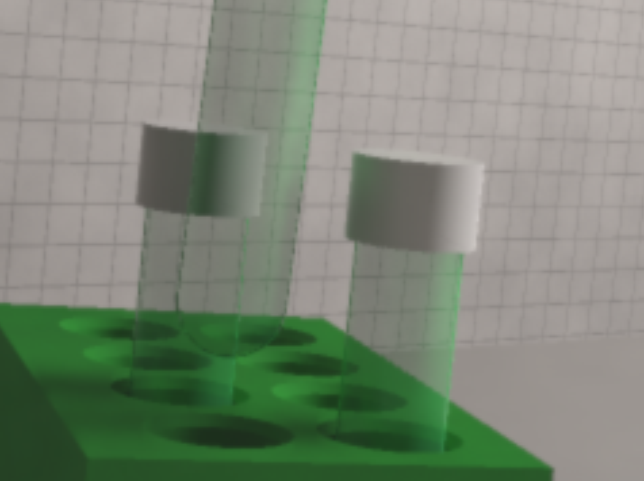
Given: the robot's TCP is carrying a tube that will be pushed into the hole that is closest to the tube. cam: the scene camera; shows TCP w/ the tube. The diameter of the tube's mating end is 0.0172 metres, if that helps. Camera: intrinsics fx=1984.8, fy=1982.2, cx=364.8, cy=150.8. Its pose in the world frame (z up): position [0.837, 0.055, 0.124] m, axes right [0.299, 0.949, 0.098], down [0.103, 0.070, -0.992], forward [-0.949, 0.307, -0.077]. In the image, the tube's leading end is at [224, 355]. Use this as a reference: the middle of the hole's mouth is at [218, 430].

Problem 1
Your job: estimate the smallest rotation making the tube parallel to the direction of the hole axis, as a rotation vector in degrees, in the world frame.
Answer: [2, 0, 0]
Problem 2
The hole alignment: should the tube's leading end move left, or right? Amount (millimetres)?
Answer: 0 mm
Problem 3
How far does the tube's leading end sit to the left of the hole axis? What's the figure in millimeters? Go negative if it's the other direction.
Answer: 0
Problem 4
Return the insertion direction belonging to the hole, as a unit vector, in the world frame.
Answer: [0.00, 0.00, -1.00]
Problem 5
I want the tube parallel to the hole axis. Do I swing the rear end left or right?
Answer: left
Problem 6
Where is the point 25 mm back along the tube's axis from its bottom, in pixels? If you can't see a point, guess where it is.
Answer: [245, 196]
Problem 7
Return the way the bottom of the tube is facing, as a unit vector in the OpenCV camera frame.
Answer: [-0.13, 0.99, 0.07]
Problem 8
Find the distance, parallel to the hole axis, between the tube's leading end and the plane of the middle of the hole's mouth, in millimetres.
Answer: 11 mm
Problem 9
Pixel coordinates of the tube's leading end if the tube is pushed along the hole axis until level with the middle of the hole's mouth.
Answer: [218, 426]
